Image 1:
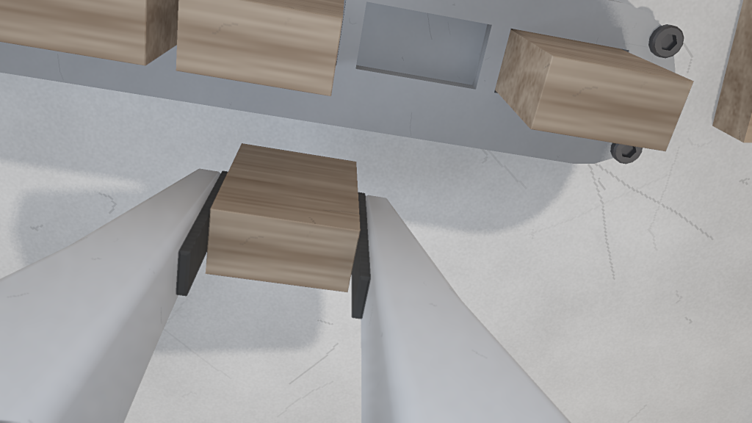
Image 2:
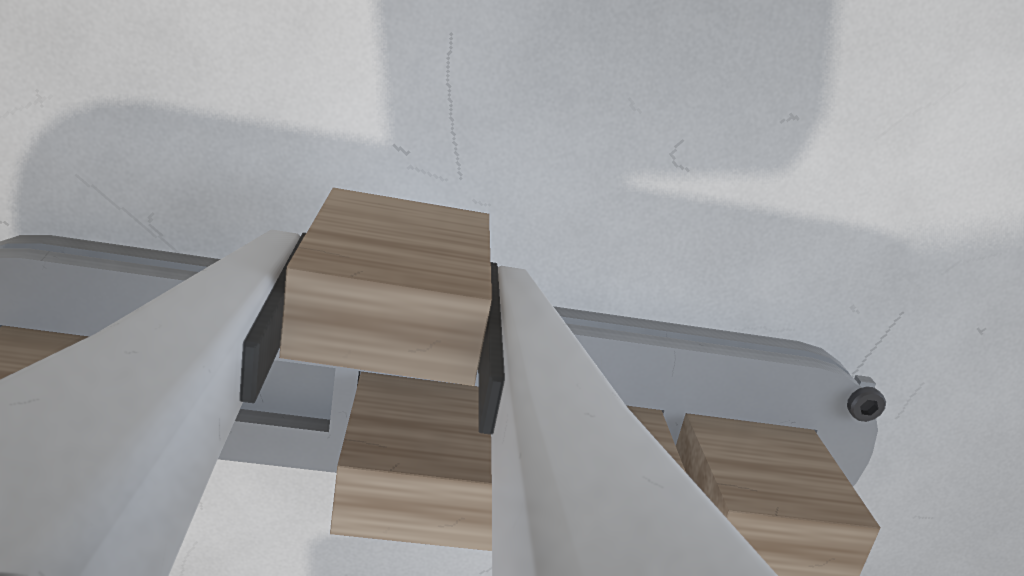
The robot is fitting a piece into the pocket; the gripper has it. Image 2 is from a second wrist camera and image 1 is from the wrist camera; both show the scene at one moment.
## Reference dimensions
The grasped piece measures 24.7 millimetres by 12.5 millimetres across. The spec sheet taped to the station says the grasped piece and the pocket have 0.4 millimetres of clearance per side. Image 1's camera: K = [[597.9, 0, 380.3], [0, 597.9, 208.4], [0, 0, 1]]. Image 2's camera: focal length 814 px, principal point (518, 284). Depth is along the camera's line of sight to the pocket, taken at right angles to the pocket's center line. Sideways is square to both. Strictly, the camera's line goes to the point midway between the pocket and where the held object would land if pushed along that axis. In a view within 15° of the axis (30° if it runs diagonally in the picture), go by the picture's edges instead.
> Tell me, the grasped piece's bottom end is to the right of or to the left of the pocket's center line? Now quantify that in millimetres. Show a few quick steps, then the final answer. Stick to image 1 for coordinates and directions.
Leading end at (295, 178), pocket at (423, 47)
Gap along the axis ≈ 0.3 mm
Pushed straight in, it lands at (296, 178)
Its miss has a component of 131.6 px left
Scale that way ≈ 4.74 px/mm
Offset = 131.6 / 4.74 = 27.8 mm
Answer: left, 27.8 mm
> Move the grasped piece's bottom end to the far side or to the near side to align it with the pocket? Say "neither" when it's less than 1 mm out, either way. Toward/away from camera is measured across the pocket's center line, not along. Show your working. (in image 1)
Image 1: leading end at (295, 178), pocket at (423, 47)
Image 2: leading end at (406, 237), pocket at (258, 391)
Let g be the gap along the axis, d the offset away from image 1's camera, and s the offset to the right in image 1
s ≈ -27.8 mm
In image 1 it looks 8.2 mm out along the axis: 0.21 g + 0.83 d + 0.53 s = 8.2
In image 2 it looks -31.0 mm out along the axis: 0.56 g - 0.73 d + 0.4 s = -31.0
Solving: g = 0.4 mm, d = 27.5 mm
Answer: near side
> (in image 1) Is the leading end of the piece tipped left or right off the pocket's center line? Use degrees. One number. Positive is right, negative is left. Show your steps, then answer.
Leading end at (295, 178)
30 mm back along its center line: (283, 244)
If it were straight, that would be at (281, 243)
The difference has a component of 1.6 px right
At about 5.77 px/mm, that's 1.6 / 5.77 = 0.3 mm
Its tail end leans asin(0.3 / 30) = 1° that way, so its leading end points left
Answer: -1
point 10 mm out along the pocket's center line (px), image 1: (429, 56)
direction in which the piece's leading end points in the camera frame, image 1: [-0.06, -0.43, 0.90]
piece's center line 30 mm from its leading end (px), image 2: (386, 318)
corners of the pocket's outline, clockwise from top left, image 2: (183, 348), (335, 368), (328, 432), (181, 414)
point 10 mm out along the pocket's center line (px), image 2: (243, 423)
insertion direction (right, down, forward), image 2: [-0.05, -0.40, 0.91]
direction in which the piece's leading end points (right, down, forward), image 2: [-0.04, -0.40, 0.92]
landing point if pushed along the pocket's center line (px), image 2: (406, 236)
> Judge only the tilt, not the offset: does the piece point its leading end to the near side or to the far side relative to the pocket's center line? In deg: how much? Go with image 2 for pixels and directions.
0 degrees
